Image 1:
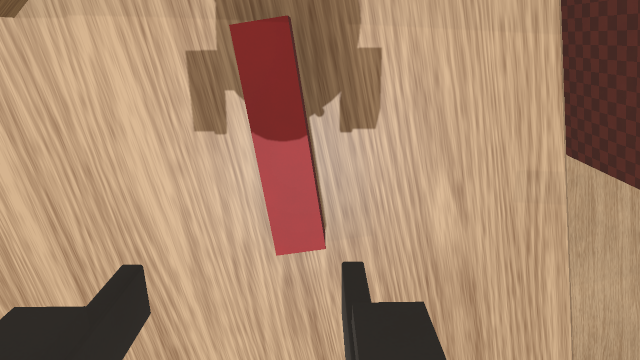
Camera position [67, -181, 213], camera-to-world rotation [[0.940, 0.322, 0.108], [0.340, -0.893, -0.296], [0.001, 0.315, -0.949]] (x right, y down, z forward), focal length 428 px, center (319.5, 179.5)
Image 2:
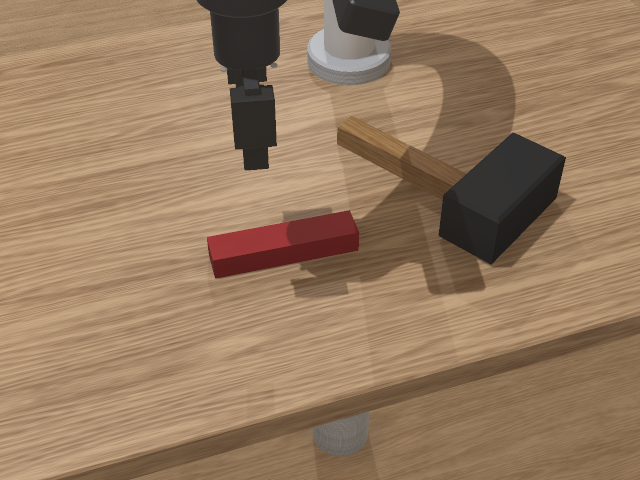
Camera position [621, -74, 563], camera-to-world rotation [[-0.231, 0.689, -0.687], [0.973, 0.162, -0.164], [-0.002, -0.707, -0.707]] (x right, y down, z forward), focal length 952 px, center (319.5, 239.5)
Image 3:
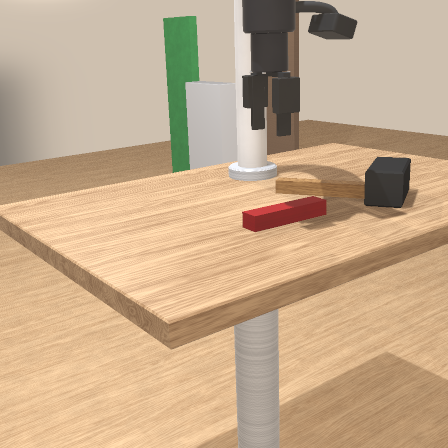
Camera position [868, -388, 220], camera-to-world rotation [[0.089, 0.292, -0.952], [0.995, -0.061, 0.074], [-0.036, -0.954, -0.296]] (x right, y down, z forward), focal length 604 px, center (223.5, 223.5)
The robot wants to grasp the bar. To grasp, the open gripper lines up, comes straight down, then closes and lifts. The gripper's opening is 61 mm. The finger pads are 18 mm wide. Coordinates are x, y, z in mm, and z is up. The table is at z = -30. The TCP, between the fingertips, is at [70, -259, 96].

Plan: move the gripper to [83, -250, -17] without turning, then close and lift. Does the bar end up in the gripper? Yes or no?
Yes

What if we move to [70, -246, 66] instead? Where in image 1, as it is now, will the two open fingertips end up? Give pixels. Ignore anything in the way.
[186, 214] and [350, 212]

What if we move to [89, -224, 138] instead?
[194, 291] and [496, 287]

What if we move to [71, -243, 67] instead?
[189, 210] and [355, 207]

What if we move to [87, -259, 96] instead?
[198, 304] and [389, 301]

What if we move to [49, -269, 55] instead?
[128, 237] and [278, 235]
